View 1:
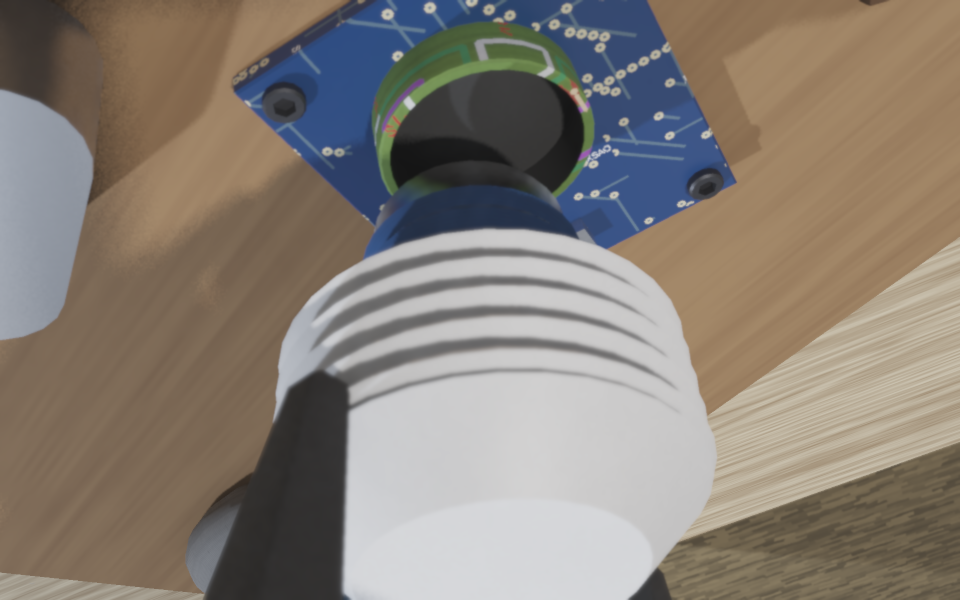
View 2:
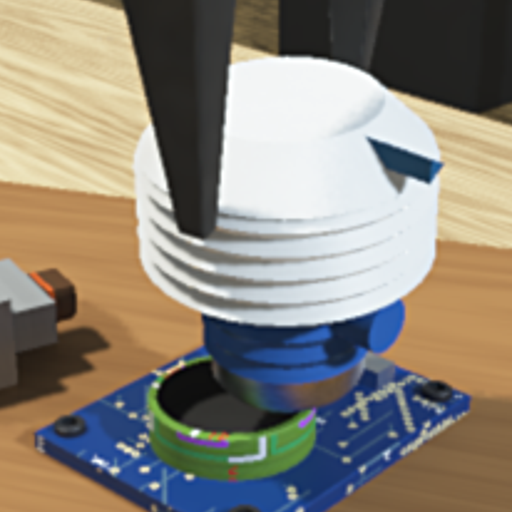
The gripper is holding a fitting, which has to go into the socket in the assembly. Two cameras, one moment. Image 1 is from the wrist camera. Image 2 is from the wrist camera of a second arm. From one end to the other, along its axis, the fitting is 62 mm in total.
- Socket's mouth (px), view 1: [488, 152]
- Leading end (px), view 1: [469, 231]
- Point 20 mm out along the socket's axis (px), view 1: [514, 240]
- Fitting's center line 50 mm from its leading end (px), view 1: [494, 493]
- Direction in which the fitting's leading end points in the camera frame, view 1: [-0.07, -0.73, 0.68]
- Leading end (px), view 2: [287, 367]
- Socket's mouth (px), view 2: [232, 393]
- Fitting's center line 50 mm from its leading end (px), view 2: [286, 154]
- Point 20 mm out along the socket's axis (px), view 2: [231, 309]
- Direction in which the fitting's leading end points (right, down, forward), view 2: [0.02, 0.85, 0.53]
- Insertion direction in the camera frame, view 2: [0.00, 0.91, 0.42]
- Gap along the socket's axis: 7 mm
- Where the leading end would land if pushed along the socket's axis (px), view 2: [287, 395]
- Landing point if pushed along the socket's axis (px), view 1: [462, 203]

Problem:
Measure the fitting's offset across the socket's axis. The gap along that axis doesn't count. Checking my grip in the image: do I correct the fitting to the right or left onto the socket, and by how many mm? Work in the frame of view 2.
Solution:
Left, 12 mm

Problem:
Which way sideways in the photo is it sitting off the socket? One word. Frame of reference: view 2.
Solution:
right

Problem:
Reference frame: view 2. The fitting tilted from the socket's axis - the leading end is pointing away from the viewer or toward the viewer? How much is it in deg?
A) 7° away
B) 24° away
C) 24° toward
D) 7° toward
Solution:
A

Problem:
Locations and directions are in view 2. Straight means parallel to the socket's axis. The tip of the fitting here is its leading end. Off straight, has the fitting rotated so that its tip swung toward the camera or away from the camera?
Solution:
Away from the camera

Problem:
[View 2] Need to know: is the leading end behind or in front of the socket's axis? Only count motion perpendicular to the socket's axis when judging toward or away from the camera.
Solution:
In front

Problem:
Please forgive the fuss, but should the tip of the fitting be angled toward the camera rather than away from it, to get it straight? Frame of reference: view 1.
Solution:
Yes

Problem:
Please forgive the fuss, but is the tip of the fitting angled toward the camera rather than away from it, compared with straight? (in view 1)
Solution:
No
